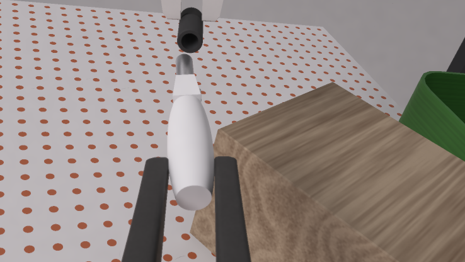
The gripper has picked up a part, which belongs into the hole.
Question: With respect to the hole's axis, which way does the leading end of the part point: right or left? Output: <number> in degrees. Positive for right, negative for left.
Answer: -5
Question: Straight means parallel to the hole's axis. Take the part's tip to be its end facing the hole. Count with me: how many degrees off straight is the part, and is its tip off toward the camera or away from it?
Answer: 6 degrees, toward the camera.
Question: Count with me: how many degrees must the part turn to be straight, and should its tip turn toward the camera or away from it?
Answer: 6 degrees, away from the camera.
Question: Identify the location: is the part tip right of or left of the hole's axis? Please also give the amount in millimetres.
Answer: Left, 1.5 mm
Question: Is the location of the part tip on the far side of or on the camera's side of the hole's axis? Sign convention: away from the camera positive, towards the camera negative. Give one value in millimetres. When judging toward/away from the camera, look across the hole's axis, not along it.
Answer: 4.6
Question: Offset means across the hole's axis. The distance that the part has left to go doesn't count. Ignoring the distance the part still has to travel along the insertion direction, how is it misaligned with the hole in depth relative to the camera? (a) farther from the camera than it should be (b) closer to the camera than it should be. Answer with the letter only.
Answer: a
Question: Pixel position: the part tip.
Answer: (184, 60)
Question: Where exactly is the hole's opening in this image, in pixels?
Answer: (189, 41)
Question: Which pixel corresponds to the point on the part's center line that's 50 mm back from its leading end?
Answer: (190, 154)
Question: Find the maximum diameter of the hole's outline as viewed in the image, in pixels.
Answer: 17 px
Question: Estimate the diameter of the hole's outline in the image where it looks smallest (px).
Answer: 16 px
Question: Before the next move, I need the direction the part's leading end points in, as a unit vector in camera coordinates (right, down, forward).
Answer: [-0.09, -0.65, 0.75]
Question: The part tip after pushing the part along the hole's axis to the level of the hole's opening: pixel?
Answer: (184, 53)
